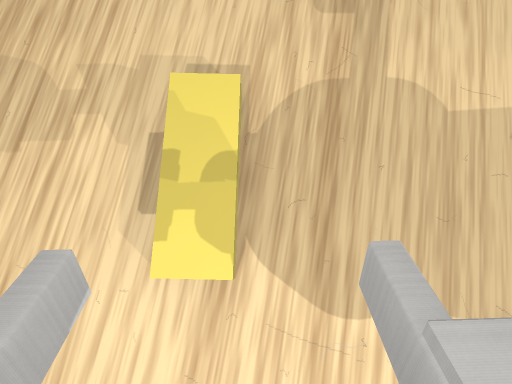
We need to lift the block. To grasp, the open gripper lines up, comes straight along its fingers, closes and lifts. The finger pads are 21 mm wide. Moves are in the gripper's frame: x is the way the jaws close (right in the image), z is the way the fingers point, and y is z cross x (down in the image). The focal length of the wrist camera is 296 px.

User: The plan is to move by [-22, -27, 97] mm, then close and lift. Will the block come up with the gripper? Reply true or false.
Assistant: true
